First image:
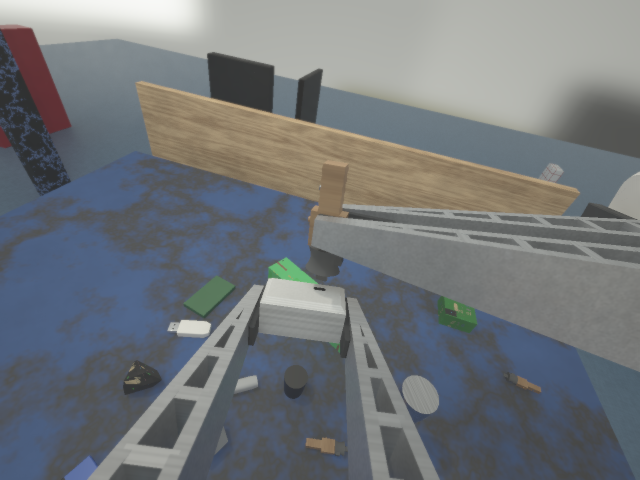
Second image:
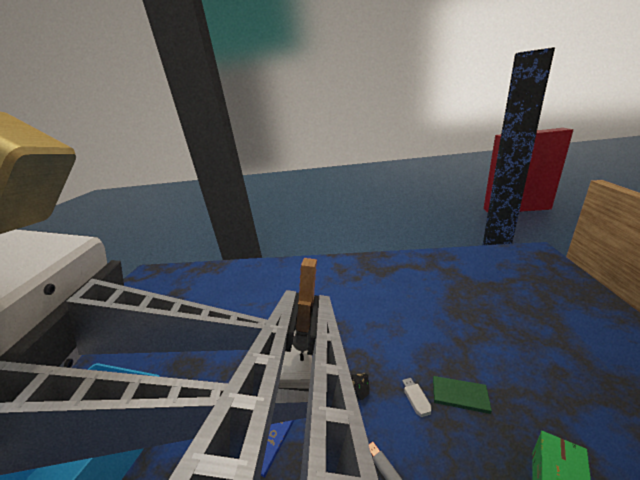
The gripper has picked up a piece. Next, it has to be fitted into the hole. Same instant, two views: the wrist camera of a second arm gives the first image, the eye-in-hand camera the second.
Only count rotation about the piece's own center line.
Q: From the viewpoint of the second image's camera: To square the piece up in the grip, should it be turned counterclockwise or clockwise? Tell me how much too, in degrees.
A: counterclockwise, 5°
